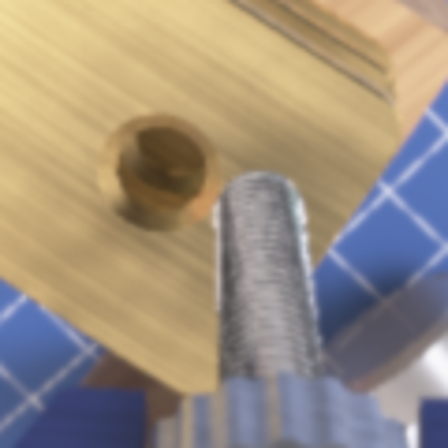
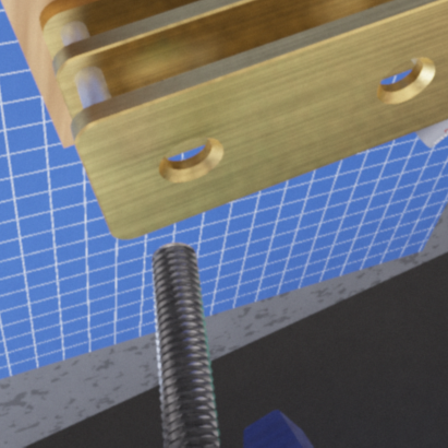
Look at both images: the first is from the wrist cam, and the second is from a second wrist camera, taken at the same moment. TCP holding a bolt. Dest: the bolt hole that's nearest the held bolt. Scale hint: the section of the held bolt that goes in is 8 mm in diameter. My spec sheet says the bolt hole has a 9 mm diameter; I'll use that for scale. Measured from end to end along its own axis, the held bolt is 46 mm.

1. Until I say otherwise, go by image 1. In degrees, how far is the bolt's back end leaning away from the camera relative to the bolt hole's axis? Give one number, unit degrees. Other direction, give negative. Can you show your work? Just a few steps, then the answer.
Leading end at (259, 206)
30 mm back along its center line: (272, 406)
If it were straight, that would be at (236, 317)
The difference has a component of 80.1 px farther from the camera
At about 12.51 px/mm, that's 80.1 / 12.51 = 6.4 mm
Its back end leans asin(6.4 / 30) = 12° that way, so its leading end points closer to the camera
=> 12
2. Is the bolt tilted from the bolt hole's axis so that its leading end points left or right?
left
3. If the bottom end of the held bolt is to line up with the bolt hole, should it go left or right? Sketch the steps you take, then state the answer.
Leading end at (259, 206), bolt hole at (159, 173)
Gap along the axis ≈ 12.9 mm
Pushed straight in, it lands at (266, 170)
Its miss has a component of 101.1 px right
Scale that way ≈ 10.34 px/mm
Offset = 101.1 / 10.34 = 9.8 mm
=> left
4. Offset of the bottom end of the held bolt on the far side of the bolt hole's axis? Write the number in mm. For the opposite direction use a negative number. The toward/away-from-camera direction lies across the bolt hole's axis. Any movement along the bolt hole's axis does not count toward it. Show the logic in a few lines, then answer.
Image 1: leading end at (259, 206), bolt hole at (159, 173)
Image 2: leading end at (174, 256), bolt hole at (191, 160)
Let g be the gap along the axis, d the offset away from image 1's camera, and s the offset to the right in image 1
s ≈ 9.8 mm
In image 1 it looks -0.9 mm out along the axis: 0.28 g + 0.96 d - 0.1 s = -0.9
In image 2 it looks 13.7 mm out along the axis: 0.83 g - 0.55 d + 0.09 s = 13.7
Solving: g = 13.0 mm, d = -3.7 mm
=> -3.7
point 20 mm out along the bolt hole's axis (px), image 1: (132, 231)
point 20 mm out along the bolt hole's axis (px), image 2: (231, 256)
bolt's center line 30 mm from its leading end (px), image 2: (191, 435)
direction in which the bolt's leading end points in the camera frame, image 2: [-0.12, -0.58, 0.80]
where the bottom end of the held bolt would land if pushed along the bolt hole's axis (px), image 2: (152, 195)
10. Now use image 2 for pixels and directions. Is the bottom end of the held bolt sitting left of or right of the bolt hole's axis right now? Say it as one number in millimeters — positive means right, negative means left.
-8.8
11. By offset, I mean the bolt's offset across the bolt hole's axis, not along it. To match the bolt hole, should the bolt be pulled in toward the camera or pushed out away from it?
Pulled in
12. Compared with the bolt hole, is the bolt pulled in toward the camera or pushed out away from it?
Pushed out
